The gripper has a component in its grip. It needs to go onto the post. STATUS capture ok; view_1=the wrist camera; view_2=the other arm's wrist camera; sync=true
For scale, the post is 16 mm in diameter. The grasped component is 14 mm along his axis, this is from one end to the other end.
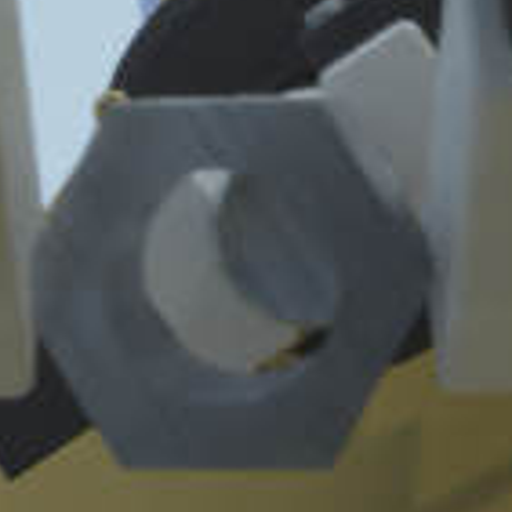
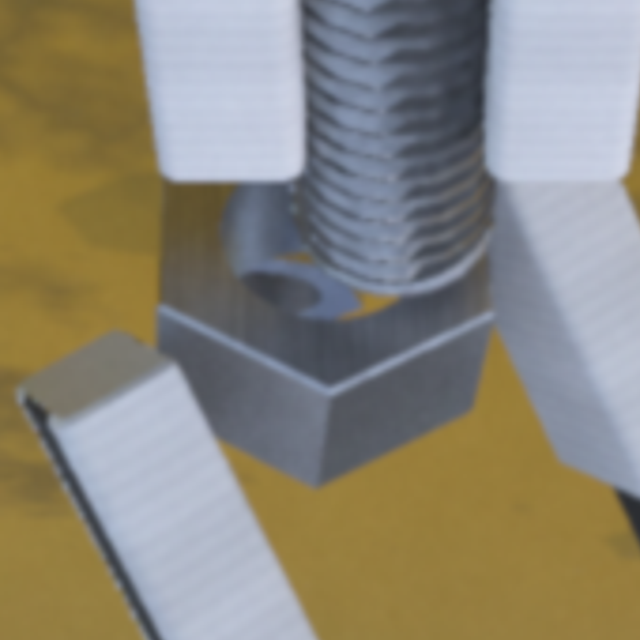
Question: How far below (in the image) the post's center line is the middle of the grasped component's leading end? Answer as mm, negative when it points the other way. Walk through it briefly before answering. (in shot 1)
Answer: Leading end at (249, 266), post at (310, 228)
Gap along the axis ≈ 1.8 mm
Pushed straight on, it lands at (250, 264)
Its miss has a component of 35.5 px toward the bottom of the picture
Scale that way ≈ 13.0 px/mm
Offset = 35.5 / 13.0 = 2.7 mm
Answer: 2.7
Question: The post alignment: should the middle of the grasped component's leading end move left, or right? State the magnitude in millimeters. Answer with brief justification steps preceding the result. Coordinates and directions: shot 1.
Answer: Leading end at (249, 266), post at (310, 228)
Gap along the axis ≈ 1.8 mm
Pushed straight on, it lands at (250, 264)
Its miss has a component of 60.1 px left
Scale that way ≈ 13.05 px/mm
Offset = 60.1 / 13.05 = 4.6 mm
Answer: 4.6 mm right
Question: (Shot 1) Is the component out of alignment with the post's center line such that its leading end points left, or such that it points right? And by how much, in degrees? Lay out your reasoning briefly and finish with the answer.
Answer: Leading end at (249, 266)
10 mm back along its center line: (228, 282)
If it were straight, that would be at (244, 280)
The difference has a component of 16.2 px left
At about 14.1 px/mm, that's 16.2 / 14.1 = 1.1 mm
Its rear end leans asin(1.1 / 10) = 6° that way, so its leading end points right
Answer: 6° right
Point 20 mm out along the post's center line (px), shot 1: (308, 252)
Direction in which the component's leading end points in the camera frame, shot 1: [0.13, -0.11, 0.98]
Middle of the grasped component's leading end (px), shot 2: (326, 232)
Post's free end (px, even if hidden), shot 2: (394, 215)
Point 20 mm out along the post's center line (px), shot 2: (394, 350)
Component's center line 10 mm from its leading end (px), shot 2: (316, 306)
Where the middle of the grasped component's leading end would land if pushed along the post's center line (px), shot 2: (325, 218)
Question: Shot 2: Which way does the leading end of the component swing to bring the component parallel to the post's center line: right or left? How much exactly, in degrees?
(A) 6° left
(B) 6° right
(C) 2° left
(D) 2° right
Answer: A
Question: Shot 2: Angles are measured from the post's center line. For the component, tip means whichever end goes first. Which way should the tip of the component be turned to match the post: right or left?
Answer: Left
